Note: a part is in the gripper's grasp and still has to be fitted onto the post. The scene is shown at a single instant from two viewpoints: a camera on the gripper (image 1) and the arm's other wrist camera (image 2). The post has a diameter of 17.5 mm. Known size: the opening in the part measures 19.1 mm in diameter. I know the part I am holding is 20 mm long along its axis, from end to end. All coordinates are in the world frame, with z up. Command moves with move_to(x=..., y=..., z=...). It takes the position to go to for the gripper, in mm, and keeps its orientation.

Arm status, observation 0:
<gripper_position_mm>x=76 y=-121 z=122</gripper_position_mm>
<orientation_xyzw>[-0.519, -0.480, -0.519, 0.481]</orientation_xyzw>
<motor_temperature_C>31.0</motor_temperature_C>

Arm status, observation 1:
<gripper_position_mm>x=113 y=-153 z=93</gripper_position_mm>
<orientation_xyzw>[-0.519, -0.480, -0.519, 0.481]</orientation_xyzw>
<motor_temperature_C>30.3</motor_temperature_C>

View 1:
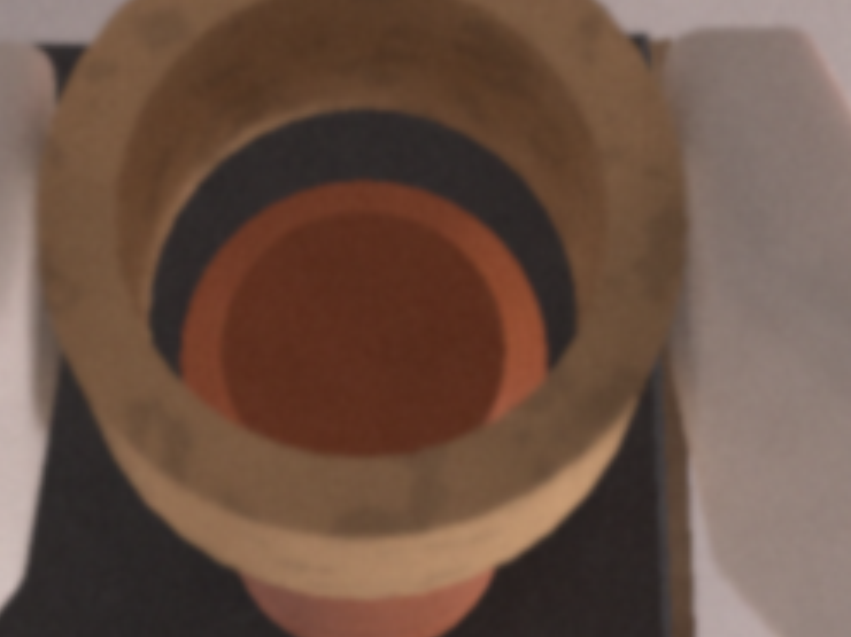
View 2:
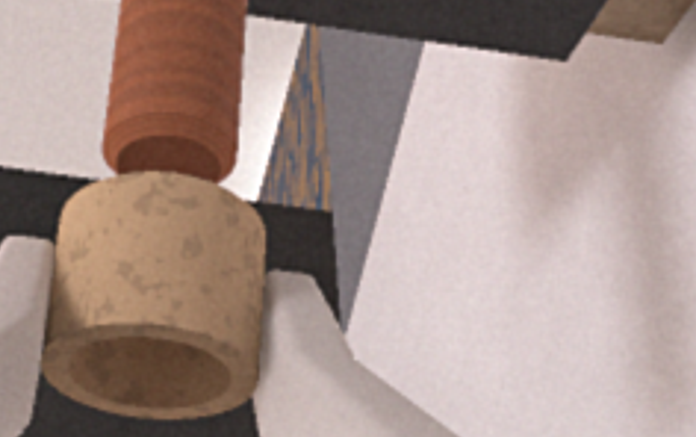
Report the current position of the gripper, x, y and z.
x=113 y=-153 z=93
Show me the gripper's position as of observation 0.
x=76 y=-121 z=122
